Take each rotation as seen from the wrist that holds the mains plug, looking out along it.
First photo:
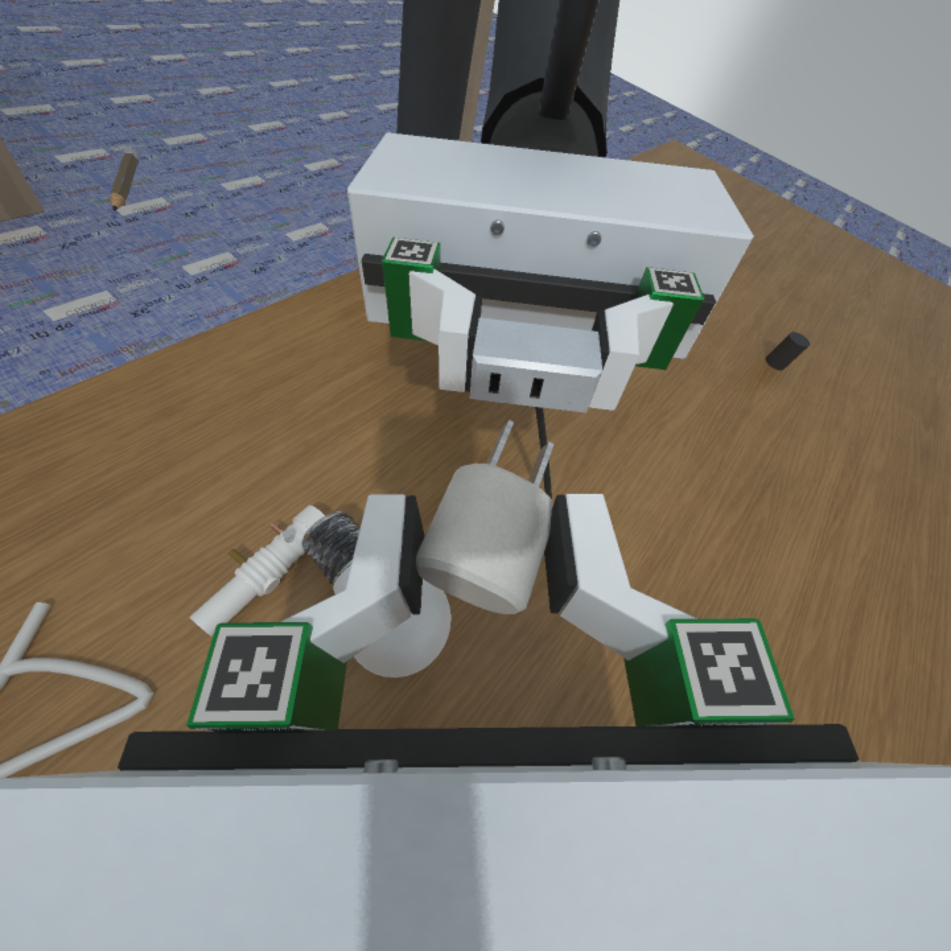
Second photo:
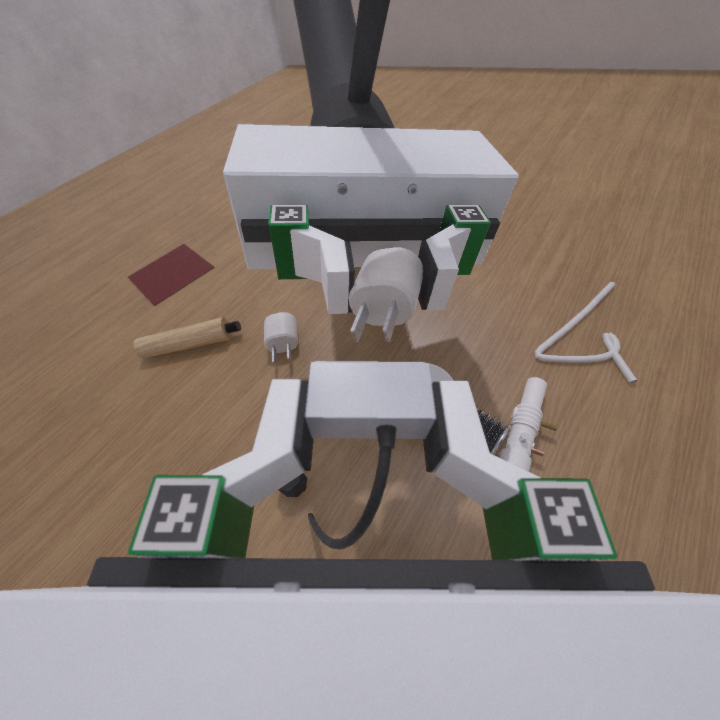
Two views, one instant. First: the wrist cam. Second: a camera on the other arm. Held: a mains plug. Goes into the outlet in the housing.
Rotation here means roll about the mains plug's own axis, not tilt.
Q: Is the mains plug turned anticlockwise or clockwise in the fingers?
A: clockwise

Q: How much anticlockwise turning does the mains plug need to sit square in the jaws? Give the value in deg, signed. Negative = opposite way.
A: 19
